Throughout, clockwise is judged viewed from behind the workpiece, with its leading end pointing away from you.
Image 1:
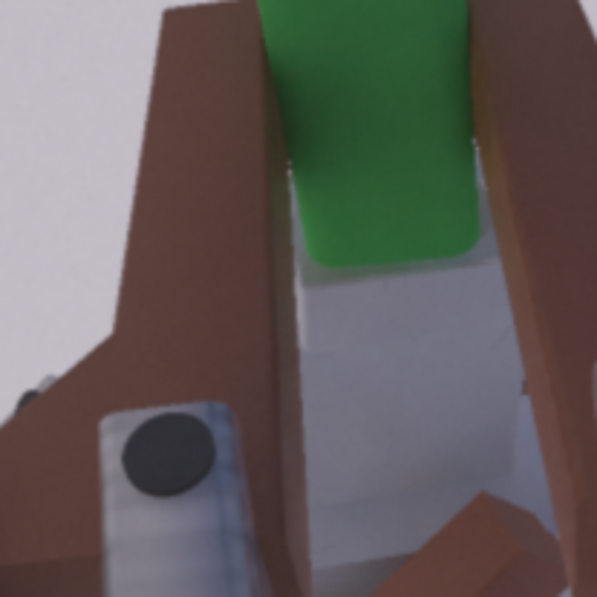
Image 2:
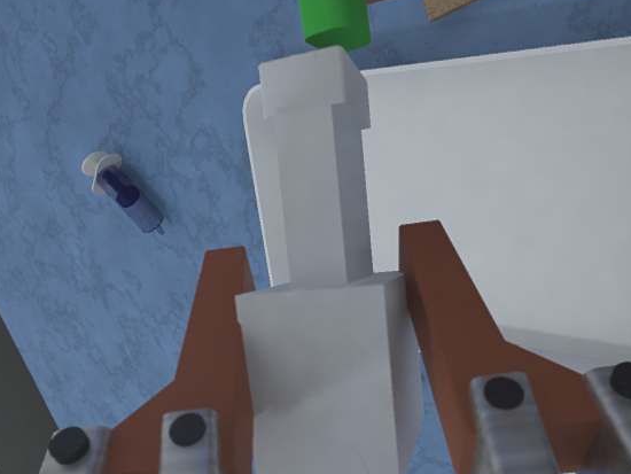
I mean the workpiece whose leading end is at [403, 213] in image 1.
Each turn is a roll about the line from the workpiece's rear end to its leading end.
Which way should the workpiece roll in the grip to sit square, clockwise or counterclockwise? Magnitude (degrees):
Clockwise, 16.4°
